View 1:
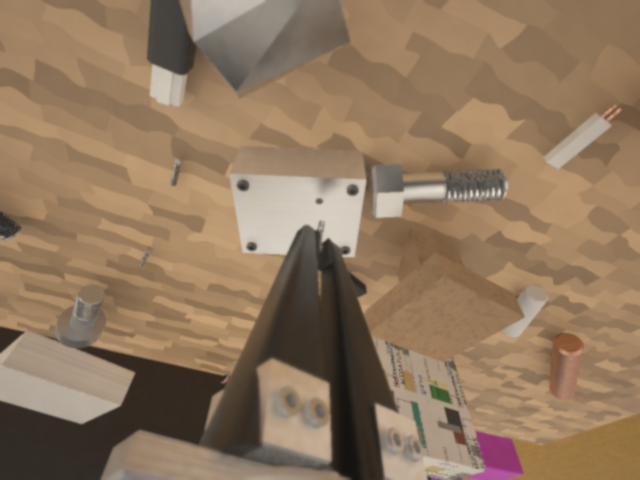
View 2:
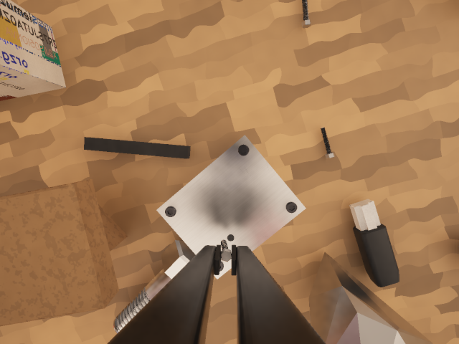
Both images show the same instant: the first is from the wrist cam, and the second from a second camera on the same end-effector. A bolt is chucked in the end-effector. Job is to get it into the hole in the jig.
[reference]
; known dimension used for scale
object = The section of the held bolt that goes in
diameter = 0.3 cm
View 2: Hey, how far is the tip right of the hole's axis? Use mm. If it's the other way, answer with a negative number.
-3
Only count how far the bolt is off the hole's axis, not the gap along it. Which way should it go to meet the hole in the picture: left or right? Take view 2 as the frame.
Right
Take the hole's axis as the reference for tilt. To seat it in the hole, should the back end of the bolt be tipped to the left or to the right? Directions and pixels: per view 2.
left
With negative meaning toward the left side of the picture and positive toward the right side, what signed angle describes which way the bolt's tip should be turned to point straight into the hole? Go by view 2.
+6°
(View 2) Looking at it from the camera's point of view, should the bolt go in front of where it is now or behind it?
behind
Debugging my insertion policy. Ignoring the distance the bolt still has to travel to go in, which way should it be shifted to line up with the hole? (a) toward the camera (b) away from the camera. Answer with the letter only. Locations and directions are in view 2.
b
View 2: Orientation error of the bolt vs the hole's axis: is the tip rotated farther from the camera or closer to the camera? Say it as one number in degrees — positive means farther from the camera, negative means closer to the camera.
2
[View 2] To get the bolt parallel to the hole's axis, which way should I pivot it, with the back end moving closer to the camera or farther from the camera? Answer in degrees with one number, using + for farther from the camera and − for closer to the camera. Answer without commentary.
2
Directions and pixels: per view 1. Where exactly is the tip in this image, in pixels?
(321, 222)
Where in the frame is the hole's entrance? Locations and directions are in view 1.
(319, 201)
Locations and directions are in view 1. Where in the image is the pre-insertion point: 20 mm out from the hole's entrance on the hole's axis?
(318, 229)
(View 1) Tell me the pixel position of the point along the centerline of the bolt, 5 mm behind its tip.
(320, 229)
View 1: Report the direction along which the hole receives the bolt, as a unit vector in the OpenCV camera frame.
[0.02, -0.68, 0.73]
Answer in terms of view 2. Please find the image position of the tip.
(223, 242)
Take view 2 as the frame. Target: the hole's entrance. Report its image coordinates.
(230, 237)
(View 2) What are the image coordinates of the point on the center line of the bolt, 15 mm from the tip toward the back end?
(225, 253)
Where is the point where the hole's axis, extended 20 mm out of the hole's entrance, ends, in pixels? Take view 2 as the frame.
(230, 252)
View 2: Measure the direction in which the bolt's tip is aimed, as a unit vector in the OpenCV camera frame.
[-0.07, -0.07, 0.99]
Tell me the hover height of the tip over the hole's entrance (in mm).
11 mm
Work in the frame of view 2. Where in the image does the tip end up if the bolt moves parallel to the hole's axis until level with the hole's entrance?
(224, 235)
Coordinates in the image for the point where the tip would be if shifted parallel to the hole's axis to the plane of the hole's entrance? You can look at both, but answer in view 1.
(322, 207)
